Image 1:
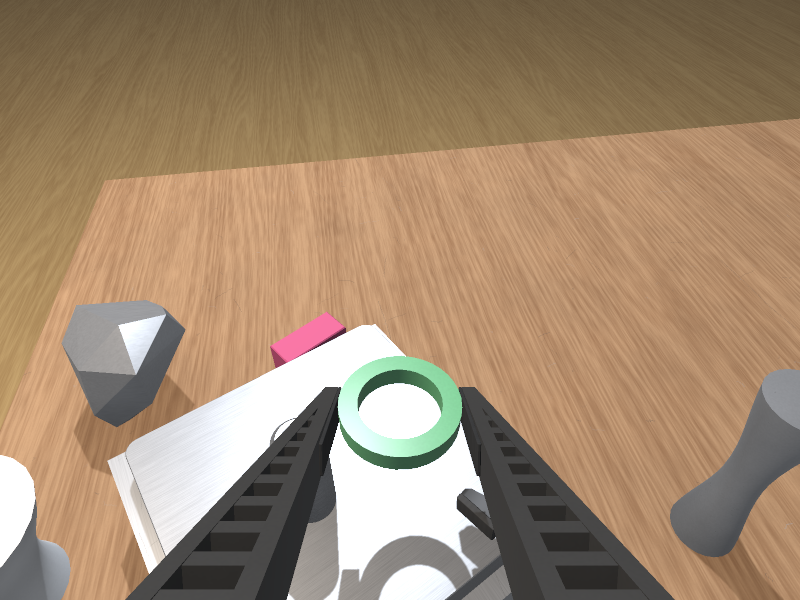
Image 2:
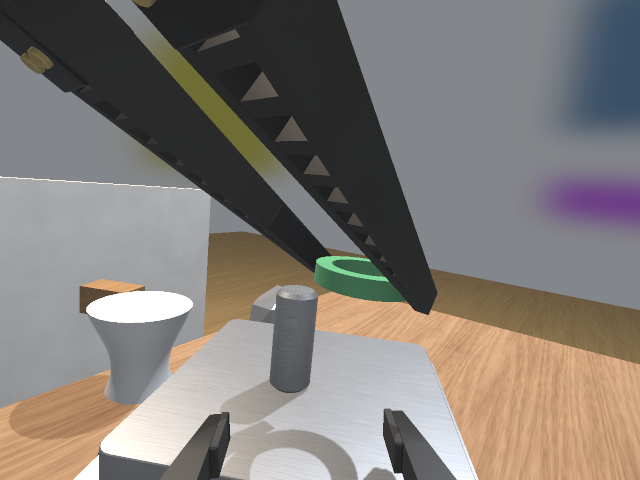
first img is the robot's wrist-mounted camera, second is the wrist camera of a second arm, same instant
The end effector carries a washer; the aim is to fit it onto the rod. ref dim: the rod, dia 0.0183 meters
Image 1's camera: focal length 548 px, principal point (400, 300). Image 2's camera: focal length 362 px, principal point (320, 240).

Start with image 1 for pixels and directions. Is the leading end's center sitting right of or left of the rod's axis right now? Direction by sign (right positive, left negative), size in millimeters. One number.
33.1
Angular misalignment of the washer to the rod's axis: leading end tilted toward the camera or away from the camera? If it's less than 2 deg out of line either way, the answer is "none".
none
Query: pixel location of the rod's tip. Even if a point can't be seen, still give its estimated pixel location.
(297, 437)
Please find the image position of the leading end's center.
(399, 416)
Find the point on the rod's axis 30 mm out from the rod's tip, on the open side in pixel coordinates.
(282, 380)
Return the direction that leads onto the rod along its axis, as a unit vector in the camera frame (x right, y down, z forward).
[0.01, 0.72, 0.69]
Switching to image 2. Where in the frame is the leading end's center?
(364, 285)
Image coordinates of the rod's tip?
(297, 289)
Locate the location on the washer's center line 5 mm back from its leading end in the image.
(366, 272)
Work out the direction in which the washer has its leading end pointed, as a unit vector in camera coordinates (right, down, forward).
[-0.13, 0.98, 0.14]
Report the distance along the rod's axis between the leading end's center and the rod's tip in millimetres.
10.2 mm
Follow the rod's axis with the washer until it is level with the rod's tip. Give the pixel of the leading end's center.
(361, 311)
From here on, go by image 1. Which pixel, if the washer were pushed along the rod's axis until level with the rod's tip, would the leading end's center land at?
(399, 434)
